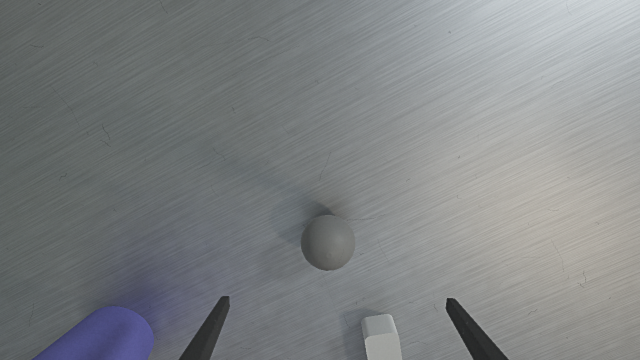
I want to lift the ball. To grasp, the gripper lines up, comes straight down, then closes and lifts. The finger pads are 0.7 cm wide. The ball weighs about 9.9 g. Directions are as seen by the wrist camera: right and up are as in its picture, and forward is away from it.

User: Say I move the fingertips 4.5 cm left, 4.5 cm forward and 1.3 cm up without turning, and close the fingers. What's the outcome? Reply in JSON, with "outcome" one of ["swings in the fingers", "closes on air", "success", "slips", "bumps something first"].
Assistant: {"outcome": "bumps something first"}

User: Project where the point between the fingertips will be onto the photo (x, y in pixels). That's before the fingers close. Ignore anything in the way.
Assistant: [253, 249]

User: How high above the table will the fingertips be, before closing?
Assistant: 2.1 cm

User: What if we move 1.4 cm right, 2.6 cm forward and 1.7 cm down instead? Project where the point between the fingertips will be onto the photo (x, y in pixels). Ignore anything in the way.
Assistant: [364, 317]
